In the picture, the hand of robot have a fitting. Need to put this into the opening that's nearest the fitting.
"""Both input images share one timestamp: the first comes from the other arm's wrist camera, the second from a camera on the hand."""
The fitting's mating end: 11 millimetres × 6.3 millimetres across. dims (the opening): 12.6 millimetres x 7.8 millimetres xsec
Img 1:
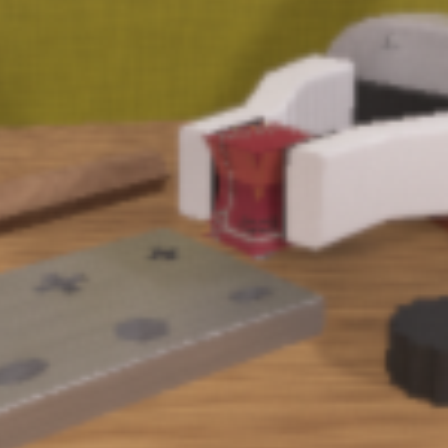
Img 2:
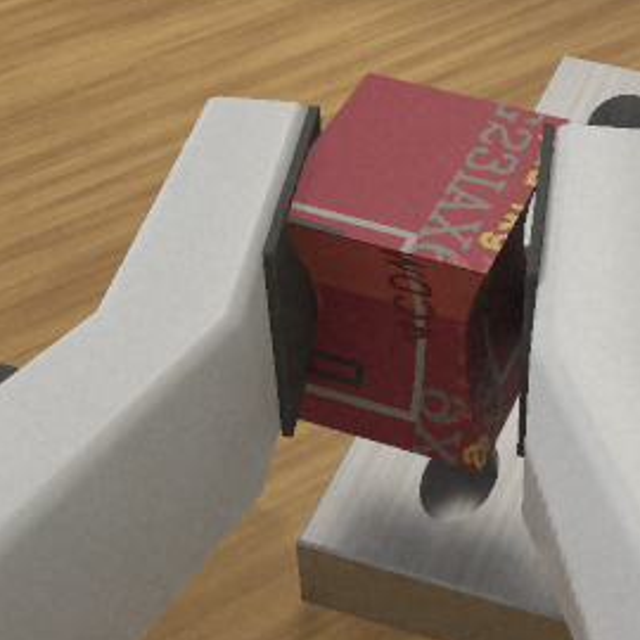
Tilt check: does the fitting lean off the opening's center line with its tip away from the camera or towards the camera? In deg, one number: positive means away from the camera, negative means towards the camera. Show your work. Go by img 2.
If it were straight, the fitting would be seen about 43° from end-on
It's seen about 43° from end-on
Its top leans 43 - 43 = 0°
=> 0
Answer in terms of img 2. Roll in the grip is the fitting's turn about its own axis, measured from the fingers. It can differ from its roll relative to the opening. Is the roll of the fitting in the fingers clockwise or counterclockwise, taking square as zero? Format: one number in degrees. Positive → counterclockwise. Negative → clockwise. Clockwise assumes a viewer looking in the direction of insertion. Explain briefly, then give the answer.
Across its tip, its midline runs from (411, 398) to (439, 406)
Square in the fingers, that would run from (410, 401) to (440, 403)
So it's rolled about 15° clockwise
=> -15
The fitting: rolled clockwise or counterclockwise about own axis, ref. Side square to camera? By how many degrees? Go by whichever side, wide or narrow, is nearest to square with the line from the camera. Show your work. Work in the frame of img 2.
Across its tip, its midline runs from (411, 398) to (439, 406)
Square to the camera, that would run from (410, 402) to (440, 402)
So it's rolled about 23° clockwise
=> 23° clockwise
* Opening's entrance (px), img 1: (250, 294)
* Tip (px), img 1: (262, 257)
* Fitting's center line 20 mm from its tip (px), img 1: (264, 179)
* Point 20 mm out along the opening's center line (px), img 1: (252, 218)
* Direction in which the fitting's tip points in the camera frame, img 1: [-0.06, 0.85, 0.52]
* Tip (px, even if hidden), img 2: (425, 402)
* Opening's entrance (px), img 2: (459, 476)
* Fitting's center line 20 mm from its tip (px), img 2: (423, 255)
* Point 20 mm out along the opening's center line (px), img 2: (461, 343)
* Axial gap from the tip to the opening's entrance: 10.8 mm
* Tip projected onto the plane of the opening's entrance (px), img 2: (426, 471)
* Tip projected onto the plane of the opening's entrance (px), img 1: (261, 297)
